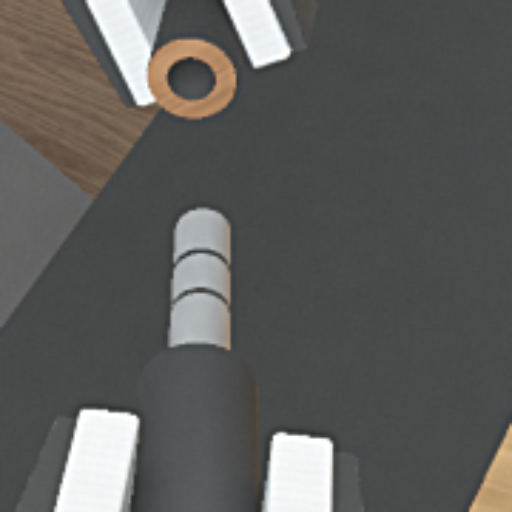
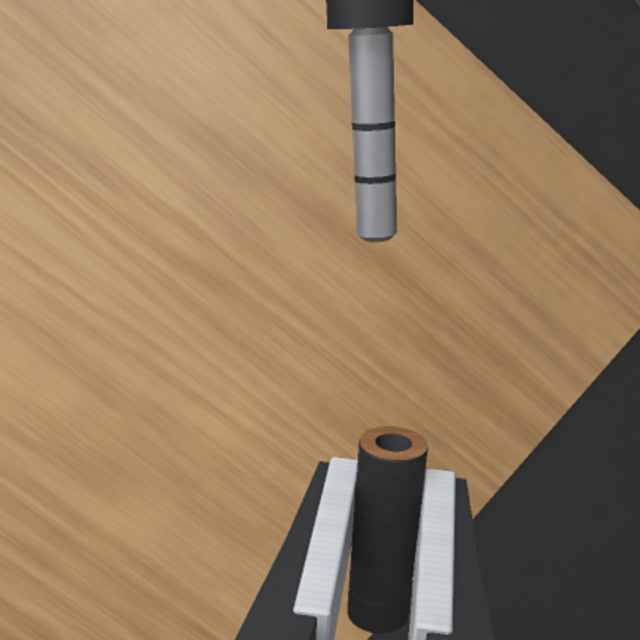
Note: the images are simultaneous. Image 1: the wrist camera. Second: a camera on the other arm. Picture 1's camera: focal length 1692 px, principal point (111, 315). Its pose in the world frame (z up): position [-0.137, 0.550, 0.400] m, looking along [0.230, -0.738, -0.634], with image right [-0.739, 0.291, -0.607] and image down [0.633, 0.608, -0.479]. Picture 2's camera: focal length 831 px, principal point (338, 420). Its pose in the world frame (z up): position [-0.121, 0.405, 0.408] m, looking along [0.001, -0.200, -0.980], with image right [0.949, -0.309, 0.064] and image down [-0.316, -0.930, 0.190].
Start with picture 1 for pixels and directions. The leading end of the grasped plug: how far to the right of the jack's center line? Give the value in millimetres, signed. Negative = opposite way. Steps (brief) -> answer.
Tip at (203, 227), jack at (191, 79)
Gap along the axis ≈ 35.2 mm
Pushed straight in, it lands at (233, 74)
Its miss has a component of 40.6 px to the right
Scale that way ≈ 7.6 px/mm
Offset = 40.6 / 7.6 = 5.3 mm
So: 5.3
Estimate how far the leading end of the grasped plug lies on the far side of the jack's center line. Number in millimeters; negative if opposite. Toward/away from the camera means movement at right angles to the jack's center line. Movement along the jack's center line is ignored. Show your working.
Picture 1: tip at (203, 227), jack at (191, 79)
Picture 2: tip at (377, 238), jack at (393, 442)
Let g be the gap along the axis, d the offset away from picture 1's camera, and s the offset to the right in picture 1
s ≈ 5.3 mm
In picture 1 it looks 16.2 mm out along the axis: 0.51 g + 0.86 d - 0.02 s = 16.2
In picture 2 it looks 31.5 mm out along the axis: 0.87 g + 0.39 d + 0.29 s = 31.5
Solving: g = 35.3 mm, d = -2.0 mm
So: -2.0
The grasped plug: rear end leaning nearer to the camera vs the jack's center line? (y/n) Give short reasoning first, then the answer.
Tip at (203, 227)
30 mm back along its center line: (198, 390)
If it were straight, that would be at (169, 397)
The difference has a component of 12.1 px nearer to the camera
At about 7.44 px/mm, that's 12.1 / 7.44 = 1.6 mm
Its rear end leans asin(1.6 / 30) = 3° that way, so its tip points further from the camera
So: yes
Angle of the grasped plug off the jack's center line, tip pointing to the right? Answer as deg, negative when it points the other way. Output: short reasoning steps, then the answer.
Tip at (203, 227)
30 mm back along its center line: (198, 390)
If it were straight, that would be at (169, 397)
The difference has a component of 26.3 px to the right
At about 9.9 px/mm, that's 26.3 / 9.9 = 2.7 mm
Its rear end leans asin(2.7 / 30) = 5° that way, so its tip points to the left
So: -5
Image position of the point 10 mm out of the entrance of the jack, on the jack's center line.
(181, 118)
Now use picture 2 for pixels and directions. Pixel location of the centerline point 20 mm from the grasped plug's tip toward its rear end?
(372, 102)
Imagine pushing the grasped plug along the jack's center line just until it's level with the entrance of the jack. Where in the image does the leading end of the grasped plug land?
(362, 435)
